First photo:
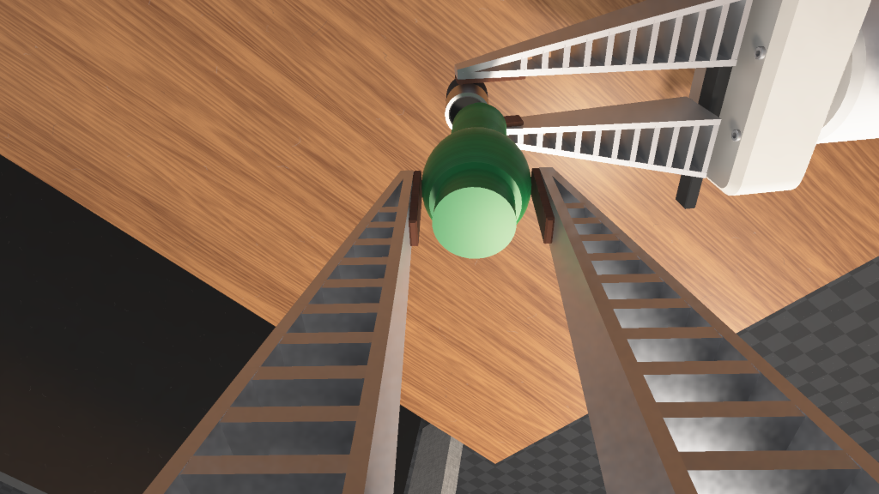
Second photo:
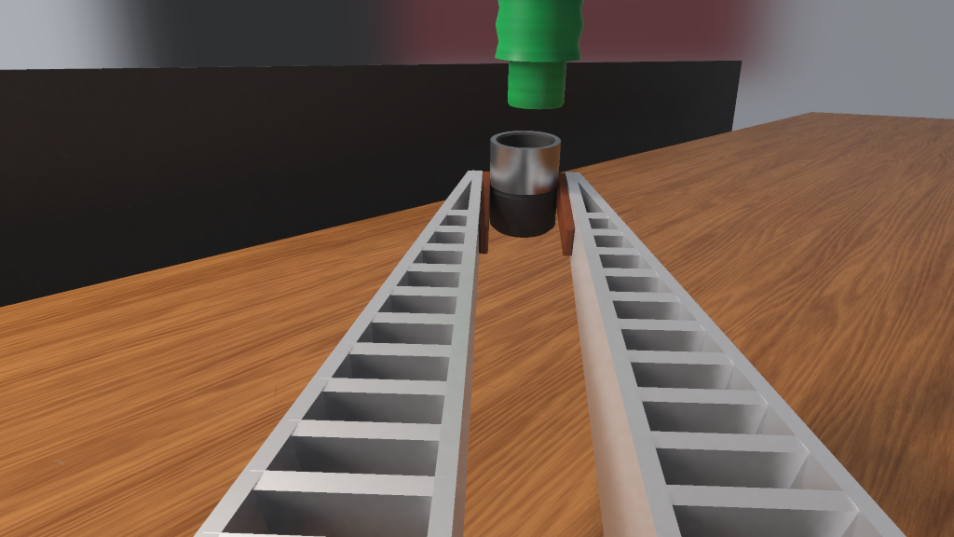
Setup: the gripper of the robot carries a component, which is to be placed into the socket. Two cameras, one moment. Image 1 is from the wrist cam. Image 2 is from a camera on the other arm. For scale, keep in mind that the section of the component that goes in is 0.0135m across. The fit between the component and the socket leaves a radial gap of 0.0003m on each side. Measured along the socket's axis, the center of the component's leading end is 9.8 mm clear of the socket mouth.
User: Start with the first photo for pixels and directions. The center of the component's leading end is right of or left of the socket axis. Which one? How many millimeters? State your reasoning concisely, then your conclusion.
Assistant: Tip at (479, 118), socket at (467, 114)
Gap along the axis ≈ 9.8 mm
Pushed straight in, it lands at (479, 109)
Its miss has a component of 11.8 px right
Scale that way ≈ 2.5 px/mm
Offset = 11.8 / 2.5 = 4.7 mm
Final answer: right, 4.7 mm
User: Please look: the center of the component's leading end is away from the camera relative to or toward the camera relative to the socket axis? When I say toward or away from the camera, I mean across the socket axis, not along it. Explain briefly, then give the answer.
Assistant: The first photo: tip at (479, 118), socket at (467, 114)
The second photo: tip at (535, 104), socket at (525, 139)
Let g be the gap along the axis, d the offset away from the first photo's camera, and s the offset to the right in the first photo
s ≈ 4.7 mm
In the first photo it looks 1.8 mm out along the axis: 0.36 g + 0.93 d - 0.03 s = 1.8
In the second photo it looks 8.2 mm out along the axis: 0.97 g - 0.02 d - 0.26 s = 8.2
Solving: g = 9.7 mm, d = -1.7 mm
Final answer: toward
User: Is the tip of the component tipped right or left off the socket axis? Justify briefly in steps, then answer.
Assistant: Tip at (479, 118)
50 mm back along its center line: (476, 178)
If it were straight, that would be at (484, 179)
The difference has a component of 7.8 px left
At about 3.27 px/mm, that's 7.8 / 3.27 = 2.4 mm
Its back end leans asin(2.4 / 50) = 3° that way, so its tip points right
Final answer: right
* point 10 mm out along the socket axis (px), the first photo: (467, 124)
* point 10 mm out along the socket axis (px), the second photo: (527, 99)
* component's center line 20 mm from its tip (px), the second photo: (539, 13)
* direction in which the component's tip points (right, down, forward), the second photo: [-0.01, 0.91, 0.42]
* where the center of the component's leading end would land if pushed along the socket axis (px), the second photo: (533, 144)
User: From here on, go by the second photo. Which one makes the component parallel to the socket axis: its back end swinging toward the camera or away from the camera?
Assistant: toward
